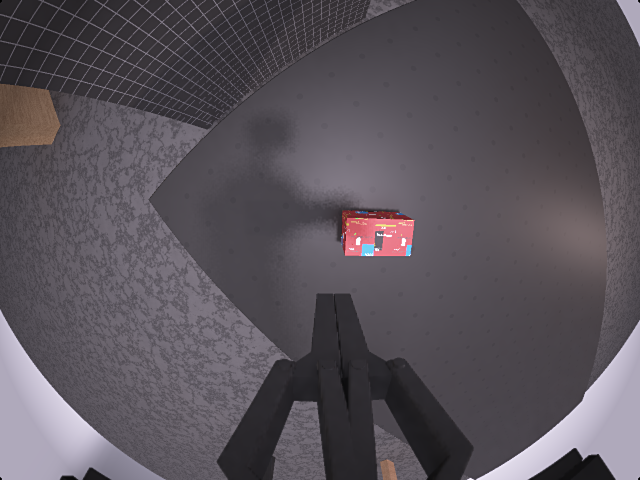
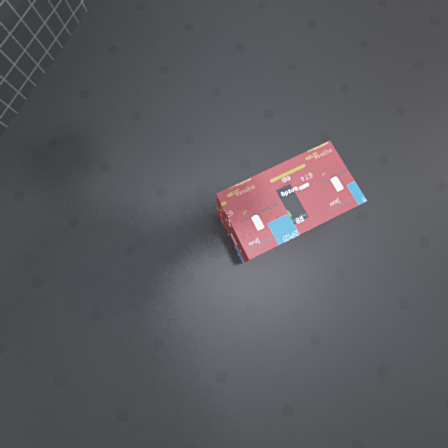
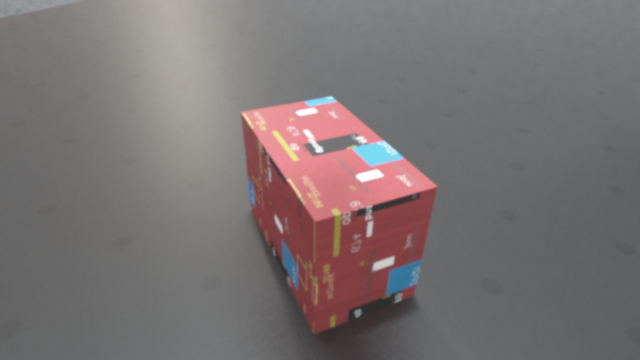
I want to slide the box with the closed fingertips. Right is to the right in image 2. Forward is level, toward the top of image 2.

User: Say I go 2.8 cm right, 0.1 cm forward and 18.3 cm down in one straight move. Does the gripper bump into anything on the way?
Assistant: Yes.
